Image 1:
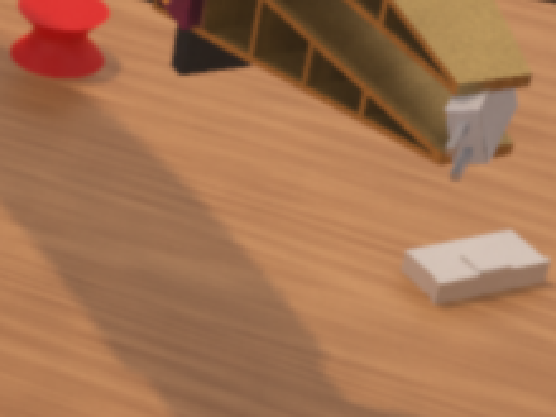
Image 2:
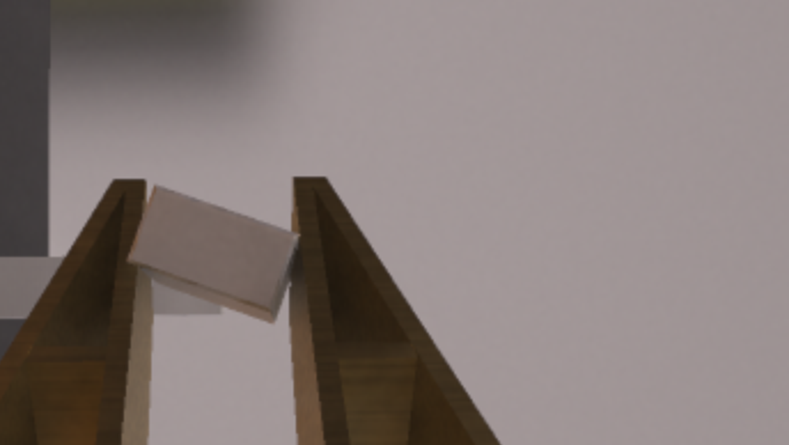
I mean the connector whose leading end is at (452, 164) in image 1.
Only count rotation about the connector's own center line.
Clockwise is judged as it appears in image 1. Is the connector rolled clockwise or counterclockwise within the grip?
counterclockwise
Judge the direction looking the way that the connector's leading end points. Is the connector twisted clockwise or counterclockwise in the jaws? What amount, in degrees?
20° clockwise
